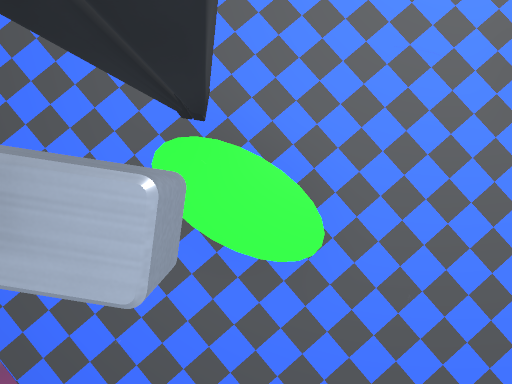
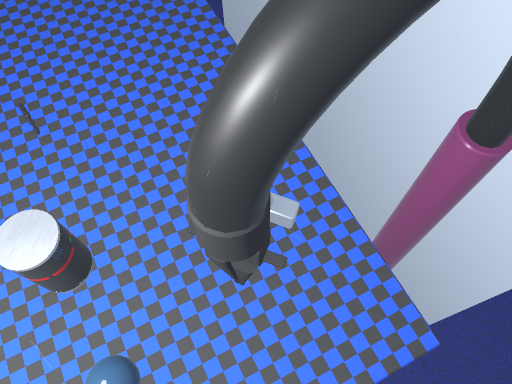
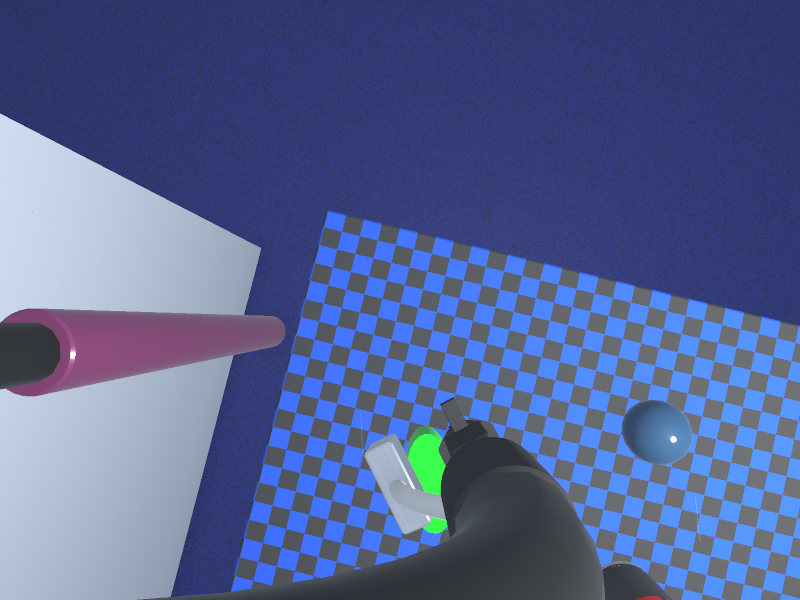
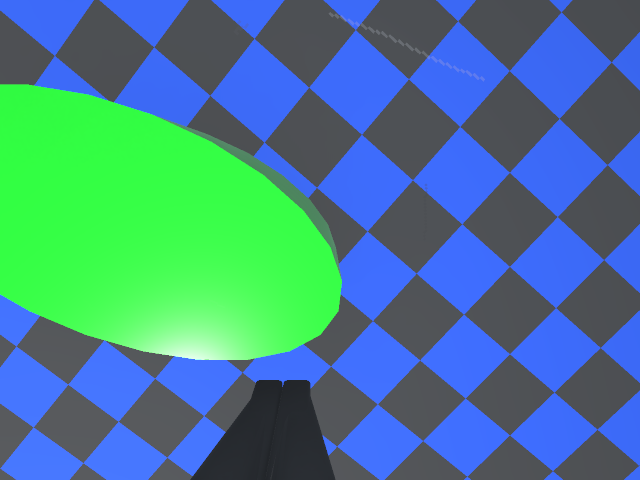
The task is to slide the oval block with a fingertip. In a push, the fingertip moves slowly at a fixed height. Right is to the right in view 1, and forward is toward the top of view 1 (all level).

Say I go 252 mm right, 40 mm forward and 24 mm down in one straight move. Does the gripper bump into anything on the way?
Yes.
